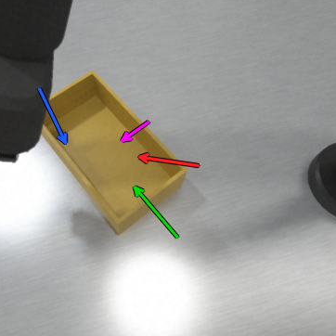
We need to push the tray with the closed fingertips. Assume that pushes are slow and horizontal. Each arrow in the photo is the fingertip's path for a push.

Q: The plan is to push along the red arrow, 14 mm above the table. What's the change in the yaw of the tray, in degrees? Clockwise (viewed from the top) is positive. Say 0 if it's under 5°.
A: 15
